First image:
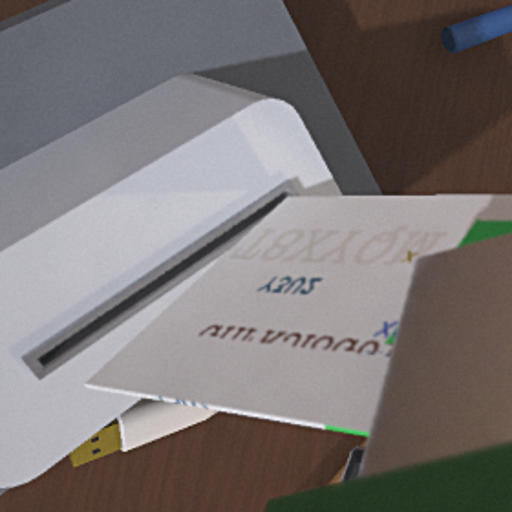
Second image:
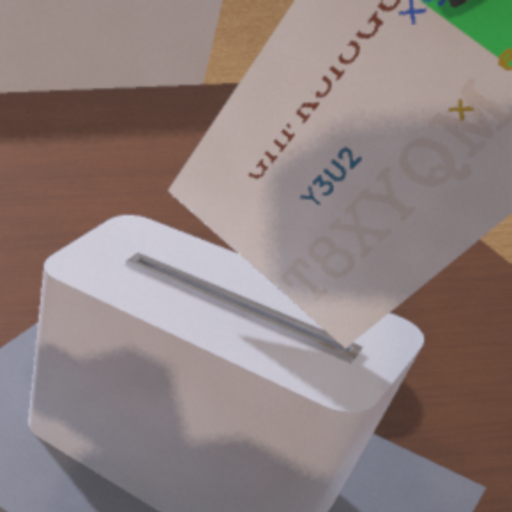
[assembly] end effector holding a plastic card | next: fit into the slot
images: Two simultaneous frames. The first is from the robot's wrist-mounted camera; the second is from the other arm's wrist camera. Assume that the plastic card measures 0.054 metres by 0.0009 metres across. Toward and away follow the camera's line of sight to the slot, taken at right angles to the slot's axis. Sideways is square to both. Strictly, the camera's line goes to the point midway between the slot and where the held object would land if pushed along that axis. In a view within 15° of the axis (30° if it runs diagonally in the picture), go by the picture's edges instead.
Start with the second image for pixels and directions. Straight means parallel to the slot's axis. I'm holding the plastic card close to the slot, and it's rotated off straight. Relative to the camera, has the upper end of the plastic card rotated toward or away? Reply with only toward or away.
toward
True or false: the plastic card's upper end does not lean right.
false
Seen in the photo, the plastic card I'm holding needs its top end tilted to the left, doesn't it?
Yes
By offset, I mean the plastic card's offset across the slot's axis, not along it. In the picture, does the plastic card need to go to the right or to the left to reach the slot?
It needs to go to the left.
